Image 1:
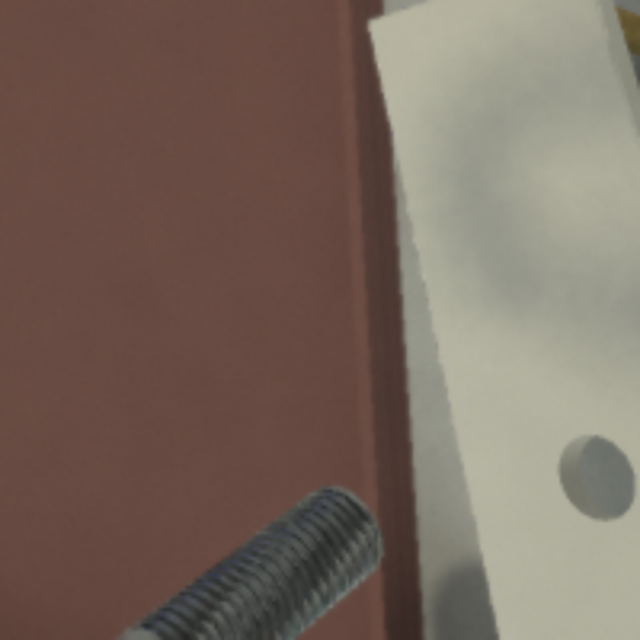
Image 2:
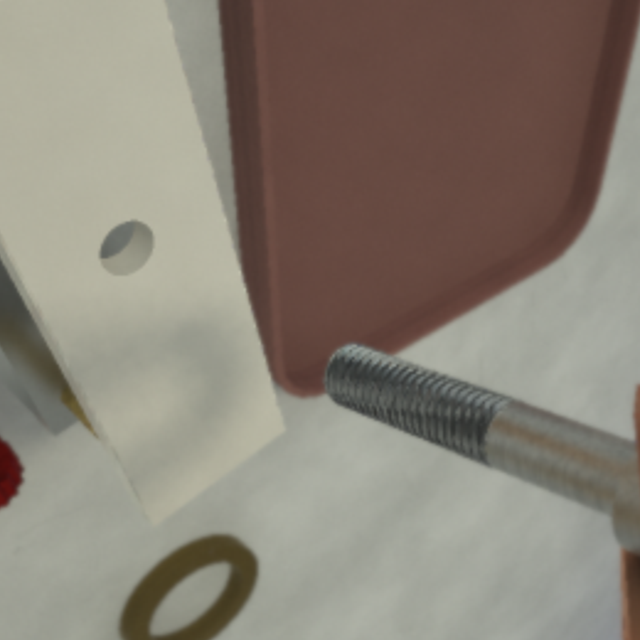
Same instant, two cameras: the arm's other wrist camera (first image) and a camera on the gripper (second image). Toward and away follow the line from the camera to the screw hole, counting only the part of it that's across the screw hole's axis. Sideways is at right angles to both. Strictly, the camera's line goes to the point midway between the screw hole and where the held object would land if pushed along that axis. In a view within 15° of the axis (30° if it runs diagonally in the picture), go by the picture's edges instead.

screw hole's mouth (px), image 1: (596, 477)
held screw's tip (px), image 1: (346, 528)
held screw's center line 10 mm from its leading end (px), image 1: (279, 581)
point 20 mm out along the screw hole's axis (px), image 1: (504, 489)
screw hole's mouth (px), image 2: (127, 248)
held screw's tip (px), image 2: (347, 374)
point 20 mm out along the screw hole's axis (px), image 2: (217, 327)
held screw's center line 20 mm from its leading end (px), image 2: (467, 419)
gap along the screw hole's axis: 3.88 cm
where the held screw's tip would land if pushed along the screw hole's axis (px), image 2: (160, 218)
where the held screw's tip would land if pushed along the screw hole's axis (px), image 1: (548, 498)
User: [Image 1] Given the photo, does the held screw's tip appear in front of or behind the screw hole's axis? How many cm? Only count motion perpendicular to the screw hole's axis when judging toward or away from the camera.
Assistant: 0.60 cm behind
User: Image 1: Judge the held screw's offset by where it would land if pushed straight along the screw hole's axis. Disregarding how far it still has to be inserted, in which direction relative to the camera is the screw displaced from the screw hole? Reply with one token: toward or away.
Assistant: away
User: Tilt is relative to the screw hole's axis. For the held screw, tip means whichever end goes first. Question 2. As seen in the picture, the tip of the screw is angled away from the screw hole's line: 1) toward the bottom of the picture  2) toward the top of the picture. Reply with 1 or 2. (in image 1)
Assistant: 2
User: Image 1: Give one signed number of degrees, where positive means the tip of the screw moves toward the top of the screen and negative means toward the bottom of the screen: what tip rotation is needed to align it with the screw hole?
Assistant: -18
